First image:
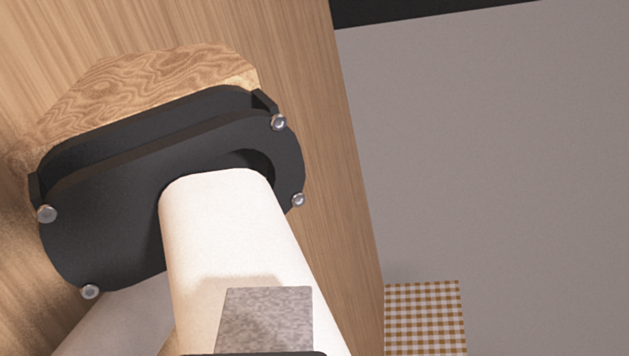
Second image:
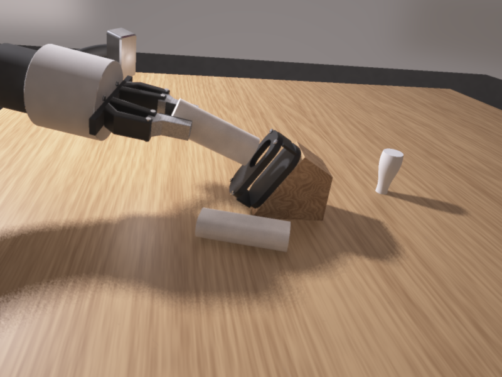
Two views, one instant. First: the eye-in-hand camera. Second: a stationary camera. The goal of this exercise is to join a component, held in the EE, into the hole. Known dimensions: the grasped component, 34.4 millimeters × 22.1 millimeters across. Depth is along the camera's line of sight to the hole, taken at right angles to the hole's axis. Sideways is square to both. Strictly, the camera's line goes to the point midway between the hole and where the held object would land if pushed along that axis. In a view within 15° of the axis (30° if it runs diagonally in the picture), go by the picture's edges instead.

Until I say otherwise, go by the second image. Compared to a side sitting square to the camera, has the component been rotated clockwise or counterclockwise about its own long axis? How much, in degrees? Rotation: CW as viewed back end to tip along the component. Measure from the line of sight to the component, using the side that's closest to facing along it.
31° clockwise
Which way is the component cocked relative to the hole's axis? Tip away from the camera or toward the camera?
toward
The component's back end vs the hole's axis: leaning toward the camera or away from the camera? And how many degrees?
2° away
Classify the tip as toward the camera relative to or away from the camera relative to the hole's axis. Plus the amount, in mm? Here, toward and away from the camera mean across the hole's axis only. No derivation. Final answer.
3 mm away
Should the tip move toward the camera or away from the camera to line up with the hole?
toward
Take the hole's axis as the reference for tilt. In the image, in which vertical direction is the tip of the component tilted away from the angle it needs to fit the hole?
Up
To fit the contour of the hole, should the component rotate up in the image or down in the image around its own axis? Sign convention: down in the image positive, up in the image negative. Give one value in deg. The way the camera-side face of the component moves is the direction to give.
-12
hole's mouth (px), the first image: [223, 189]
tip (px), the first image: [216, 203]
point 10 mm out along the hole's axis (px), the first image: [233, 204]
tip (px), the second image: [251, 151]
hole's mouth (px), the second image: [260, 153]
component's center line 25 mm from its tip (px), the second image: [230, 141]
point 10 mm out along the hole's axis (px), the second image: [252, 148]
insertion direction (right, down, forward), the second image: [0.79, 0.50, 0.35]
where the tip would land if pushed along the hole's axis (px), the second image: [257, 155]
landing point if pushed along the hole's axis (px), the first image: [209, 191]
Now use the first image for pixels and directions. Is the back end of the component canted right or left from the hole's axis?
left
